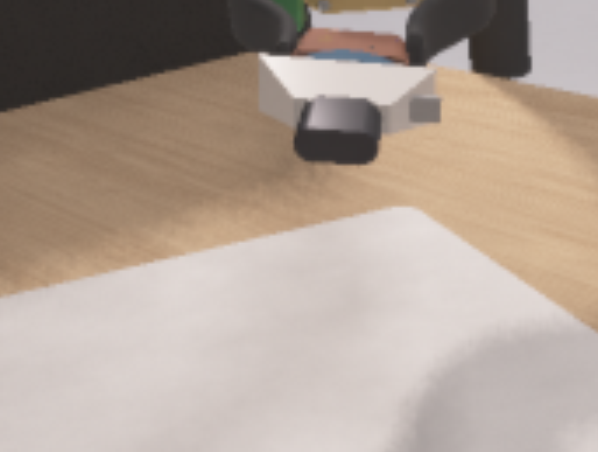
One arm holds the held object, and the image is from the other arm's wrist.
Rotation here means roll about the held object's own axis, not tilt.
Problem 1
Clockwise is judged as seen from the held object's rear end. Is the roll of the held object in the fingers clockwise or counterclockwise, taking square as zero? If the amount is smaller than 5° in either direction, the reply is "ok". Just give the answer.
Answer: Counterclockwise

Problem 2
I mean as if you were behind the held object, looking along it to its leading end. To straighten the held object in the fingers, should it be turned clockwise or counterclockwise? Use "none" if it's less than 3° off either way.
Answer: Clockwise

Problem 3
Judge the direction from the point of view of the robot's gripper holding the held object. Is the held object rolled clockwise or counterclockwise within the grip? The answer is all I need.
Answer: Counterclockwise
